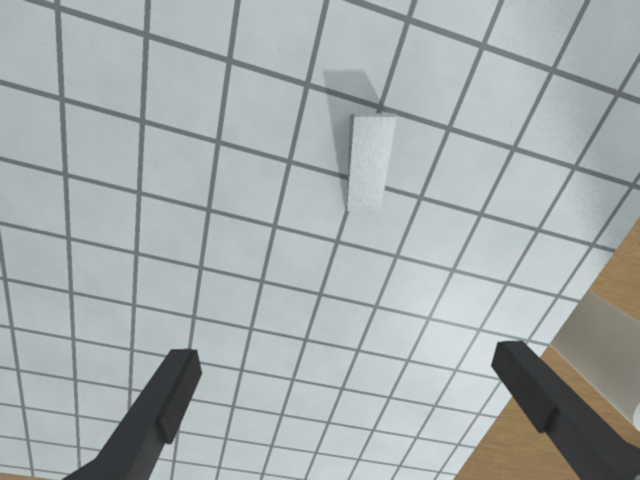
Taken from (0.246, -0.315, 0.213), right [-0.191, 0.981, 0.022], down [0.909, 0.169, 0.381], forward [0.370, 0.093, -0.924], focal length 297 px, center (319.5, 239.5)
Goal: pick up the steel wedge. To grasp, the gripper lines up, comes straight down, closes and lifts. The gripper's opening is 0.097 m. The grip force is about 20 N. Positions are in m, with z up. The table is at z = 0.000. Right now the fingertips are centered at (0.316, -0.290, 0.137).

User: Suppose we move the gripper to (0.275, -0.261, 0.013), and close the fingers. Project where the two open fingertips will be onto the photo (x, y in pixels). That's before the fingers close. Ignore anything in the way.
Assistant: (311, 180) and (454, 177)

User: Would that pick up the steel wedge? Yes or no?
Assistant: No
